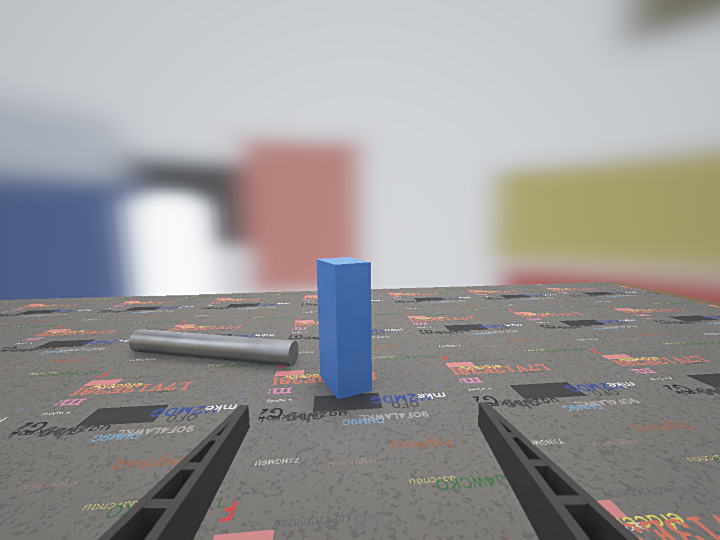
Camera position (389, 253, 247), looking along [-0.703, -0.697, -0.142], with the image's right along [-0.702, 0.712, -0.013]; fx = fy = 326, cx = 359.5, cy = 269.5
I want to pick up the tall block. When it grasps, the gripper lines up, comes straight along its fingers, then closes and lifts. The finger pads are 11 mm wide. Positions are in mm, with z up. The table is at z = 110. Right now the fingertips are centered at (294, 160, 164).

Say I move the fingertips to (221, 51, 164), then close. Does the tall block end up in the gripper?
Yes

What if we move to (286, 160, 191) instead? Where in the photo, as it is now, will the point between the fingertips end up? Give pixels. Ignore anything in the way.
(376, 350)

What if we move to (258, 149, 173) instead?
(394, 361)

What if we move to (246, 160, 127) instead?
(424, 439)

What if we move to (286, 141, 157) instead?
(348, 405)

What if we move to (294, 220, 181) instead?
(505, 442)

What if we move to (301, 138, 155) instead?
(321, 420)

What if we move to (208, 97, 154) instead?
(382, 346)

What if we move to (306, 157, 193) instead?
(338, 358)
